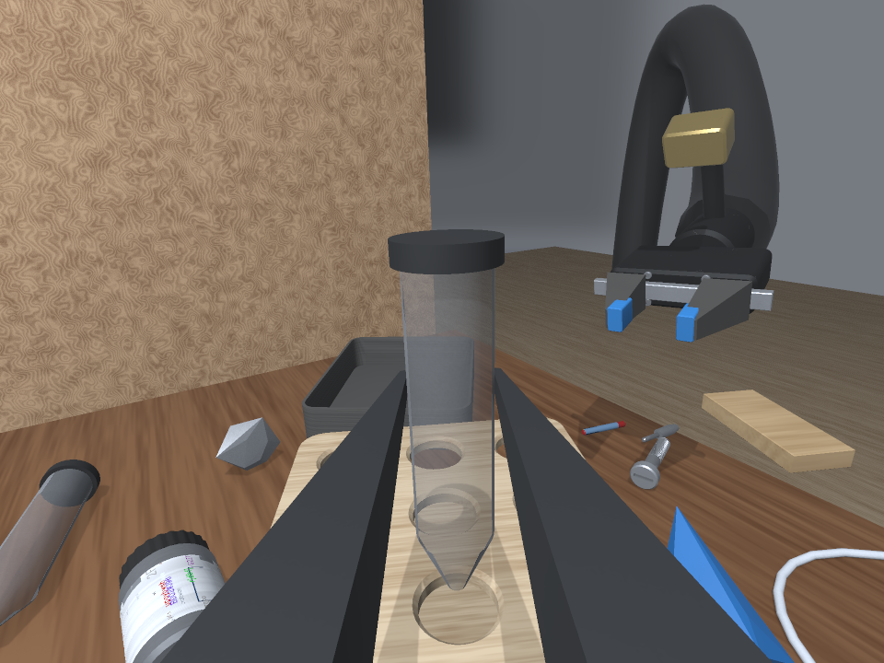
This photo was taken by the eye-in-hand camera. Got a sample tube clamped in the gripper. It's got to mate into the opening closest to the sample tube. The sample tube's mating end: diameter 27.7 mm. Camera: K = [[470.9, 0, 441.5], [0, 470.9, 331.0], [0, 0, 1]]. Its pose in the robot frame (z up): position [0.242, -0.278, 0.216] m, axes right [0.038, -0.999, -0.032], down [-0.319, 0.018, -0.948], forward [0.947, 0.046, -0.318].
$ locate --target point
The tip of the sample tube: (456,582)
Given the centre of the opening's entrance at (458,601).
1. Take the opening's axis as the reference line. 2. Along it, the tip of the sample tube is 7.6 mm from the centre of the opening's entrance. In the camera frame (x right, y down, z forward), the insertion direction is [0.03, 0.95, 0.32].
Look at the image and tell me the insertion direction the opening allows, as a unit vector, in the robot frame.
[0.00, 0.00, -1.00]
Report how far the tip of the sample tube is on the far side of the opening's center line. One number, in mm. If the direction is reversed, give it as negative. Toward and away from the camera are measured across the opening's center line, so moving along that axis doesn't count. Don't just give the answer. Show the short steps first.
Bottom at (456,582), opening at (458,601)
Gap along the axis ≈ 7.6 mm
Pushed straight in, it lands at (457,598)
Its miss has a component of 2.8 px farther from the camera
Scale that way ≈ 2.29 px/mm
Offset = 2.8 / 2.29 = 1.2 mm
So: 1.2
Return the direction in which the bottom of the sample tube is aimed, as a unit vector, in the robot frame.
[0.00, 0.00, -1.00]
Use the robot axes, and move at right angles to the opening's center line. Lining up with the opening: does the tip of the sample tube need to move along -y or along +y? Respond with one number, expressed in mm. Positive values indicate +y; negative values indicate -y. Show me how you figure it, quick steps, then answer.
Move right ≈ 0.2 mm, along [0.03, -1.00, 0.00]
Move farther from the camera ≈ -1.2 mm, along [1.00, 0.03, 0.00]
y: 0.2 × -1.0 + -1.2 × 0.03 = -0.2 mm
So: -0.2
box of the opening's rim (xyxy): [417, 569, 498, 639]
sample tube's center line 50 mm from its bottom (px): (453,467)
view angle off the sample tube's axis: 43 degrees
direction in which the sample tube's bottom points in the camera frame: [0.03, 0.95, 0.32]
